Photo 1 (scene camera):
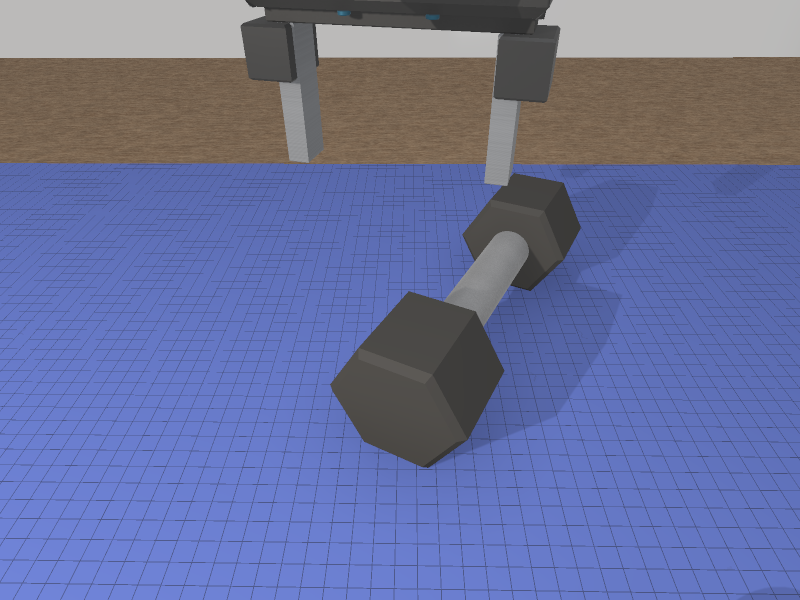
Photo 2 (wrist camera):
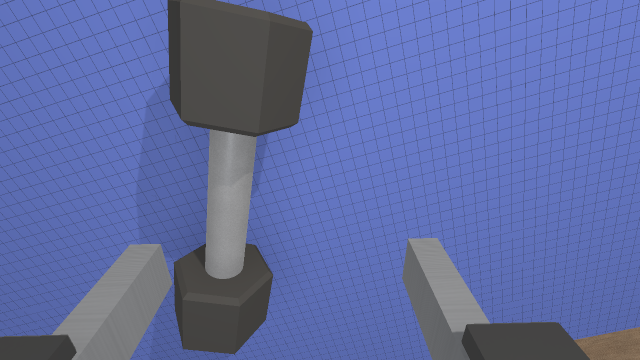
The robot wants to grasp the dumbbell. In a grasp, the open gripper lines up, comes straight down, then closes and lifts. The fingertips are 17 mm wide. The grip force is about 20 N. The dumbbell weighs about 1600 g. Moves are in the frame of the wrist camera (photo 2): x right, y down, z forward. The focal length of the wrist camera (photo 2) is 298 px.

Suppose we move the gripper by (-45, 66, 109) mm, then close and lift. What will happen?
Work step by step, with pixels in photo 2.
Open fingertips: (183, 313) and (298, 310)
Their height above the table: 31 mm
Way in: a finger hits the dumbbell at (178, 324).
Answer: A finger hits the dumbbell on the way in.
